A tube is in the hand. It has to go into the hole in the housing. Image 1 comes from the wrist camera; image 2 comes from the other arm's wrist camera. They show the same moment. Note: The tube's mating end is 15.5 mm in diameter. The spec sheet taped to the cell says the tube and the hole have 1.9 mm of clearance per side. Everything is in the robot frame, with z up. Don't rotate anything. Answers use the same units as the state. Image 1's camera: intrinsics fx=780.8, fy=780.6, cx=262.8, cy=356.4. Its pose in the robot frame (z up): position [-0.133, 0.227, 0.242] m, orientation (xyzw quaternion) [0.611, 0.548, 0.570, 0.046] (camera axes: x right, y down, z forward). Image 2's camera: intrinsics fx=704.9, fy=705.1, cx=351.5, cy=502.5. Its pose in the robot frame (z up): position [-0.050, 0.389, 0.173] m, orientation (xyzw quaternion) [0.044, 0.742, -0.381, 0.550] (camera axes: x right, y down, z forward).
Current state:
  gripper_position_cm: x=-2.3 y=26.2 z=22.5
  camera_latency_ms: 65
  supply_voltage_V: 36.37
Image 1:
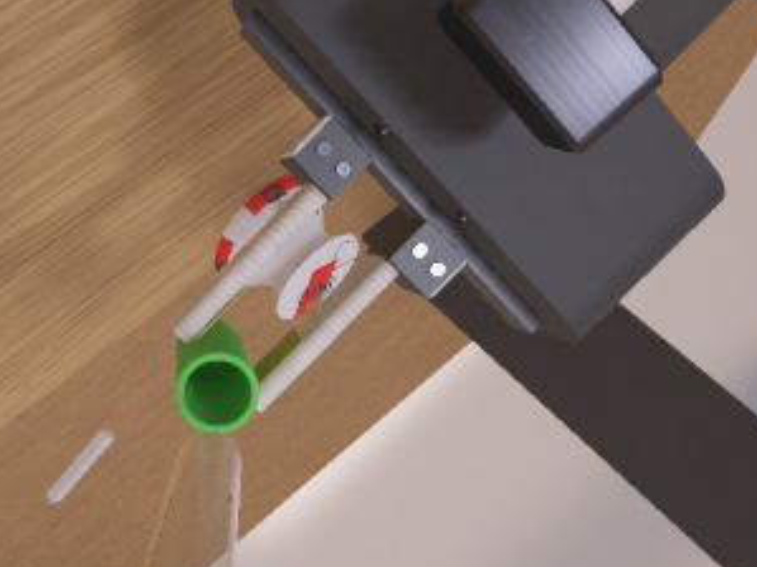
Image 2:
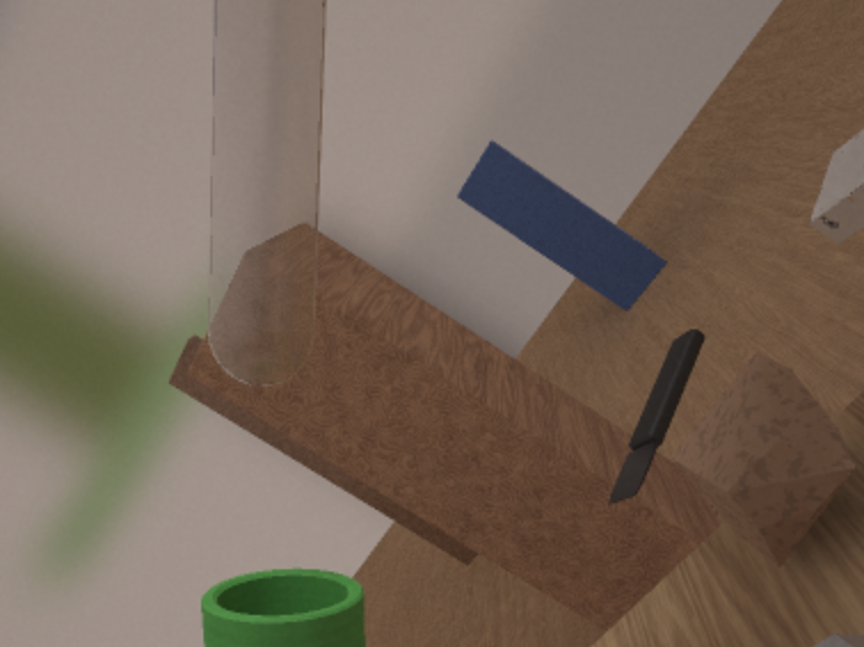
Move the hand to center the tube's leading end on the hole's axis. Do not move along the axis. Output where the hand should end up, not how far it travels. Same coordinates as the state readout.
x=-2.9 y=26.6 z=22.3
